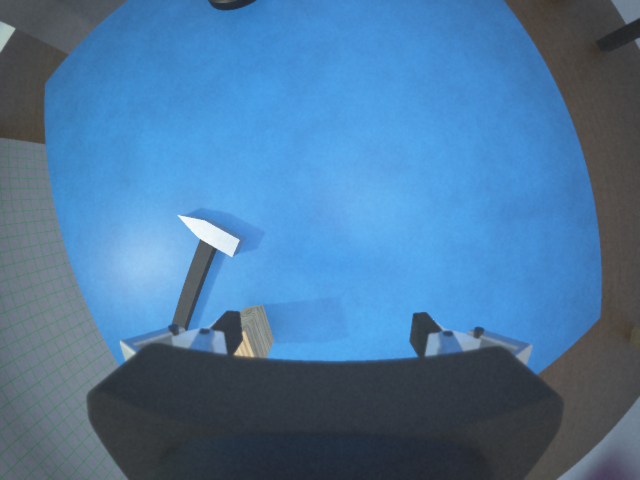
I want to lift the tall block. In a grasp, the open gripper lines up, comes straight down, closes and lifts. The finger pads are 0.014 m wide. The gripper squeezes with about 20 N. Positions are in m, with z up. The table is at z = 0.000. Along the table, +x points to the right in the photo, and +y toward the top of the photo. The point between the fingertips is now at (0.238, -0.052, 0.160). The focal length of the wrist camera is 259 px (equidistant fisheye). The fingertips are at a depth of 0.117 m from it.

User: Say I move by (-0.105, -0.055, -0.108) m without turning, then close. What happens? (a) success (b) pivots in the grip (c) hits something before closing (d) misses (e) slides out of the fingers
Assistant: e

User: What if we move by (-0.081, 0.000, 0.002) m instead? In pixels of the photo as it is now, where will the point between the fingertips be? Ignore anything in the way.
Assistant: (171, 320)

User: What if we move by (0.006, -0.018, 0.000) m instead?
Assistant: (337, 361)
